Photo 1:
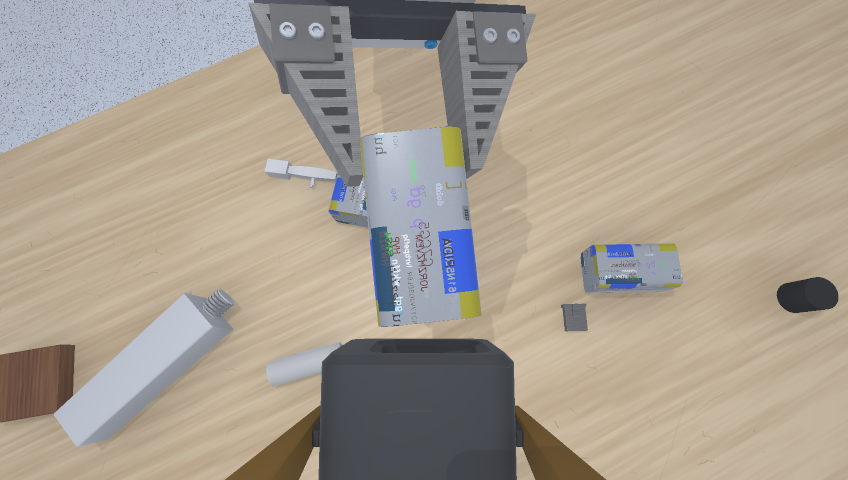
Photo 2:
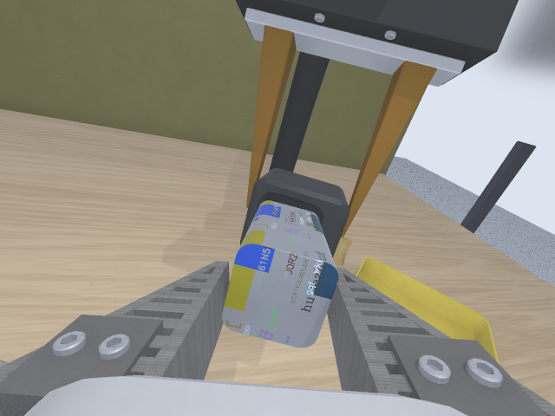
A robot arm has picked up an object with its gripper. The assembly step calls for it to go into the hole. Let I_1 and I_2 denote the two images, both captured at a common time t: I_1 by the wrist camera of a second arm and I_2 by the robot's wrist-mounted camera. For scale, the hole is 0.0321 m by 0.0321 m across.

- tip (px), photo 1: (429, 315)
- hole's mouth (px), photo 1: (429, 345)
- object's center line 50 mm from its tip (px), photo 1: (412, 160)
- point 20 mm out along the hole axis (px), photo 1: (429, 281)
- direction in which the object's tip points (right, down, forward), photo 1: [0.11, 0.99, -0.06]
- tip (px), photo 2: (283, 234)
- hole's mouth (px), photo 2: (285, 228)
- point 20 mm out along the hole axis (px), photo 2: (279, 244)
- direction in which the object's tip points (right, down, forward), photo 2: [0.05, -0.25, 0.97]
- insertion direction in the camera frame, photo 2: [0.17, -0.29, 0.94]
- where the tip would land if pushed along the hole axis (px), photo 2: (285, 227)
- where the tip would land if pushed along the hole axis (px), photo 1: (429, 345)
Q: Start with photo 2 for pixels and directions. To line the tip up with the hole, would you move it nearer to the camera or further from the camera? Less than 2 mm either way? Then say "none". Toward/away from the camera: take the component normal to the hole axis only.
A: none
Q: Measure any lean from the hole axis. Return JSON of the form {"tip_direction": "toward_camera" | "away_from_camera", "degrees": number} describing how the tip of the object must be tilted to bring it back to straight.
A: {"tip_direction": "toward_camera", "degrees": 4}
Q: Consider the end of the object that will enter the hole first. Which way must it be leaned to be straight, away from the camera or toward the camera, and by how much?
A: Toward the camera, 4°
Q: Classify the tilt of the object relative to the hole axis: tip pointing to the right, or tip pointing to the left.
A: left
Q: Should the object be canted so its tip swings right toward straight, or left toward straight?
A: Right
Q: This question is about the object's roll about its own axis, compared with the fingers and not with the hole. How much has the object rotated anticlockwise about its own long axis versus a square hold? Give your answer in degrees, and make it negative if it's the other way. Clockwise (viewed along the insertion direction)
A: -13
